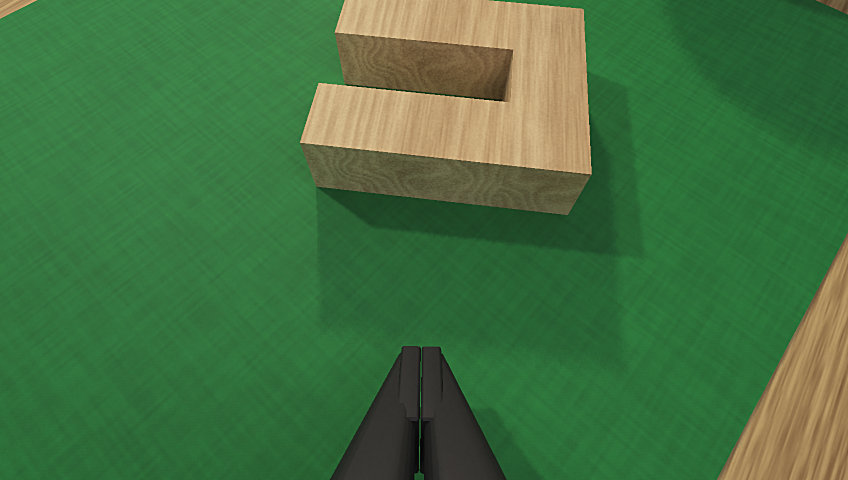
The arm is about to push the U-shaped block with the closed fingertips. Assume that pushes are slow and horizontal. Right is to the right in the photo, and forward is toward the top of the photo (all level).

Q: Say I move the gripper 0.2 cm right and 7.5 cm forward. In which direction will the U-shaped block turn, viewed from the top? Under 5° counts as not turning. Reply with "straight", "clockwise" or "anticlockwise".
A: clockwise
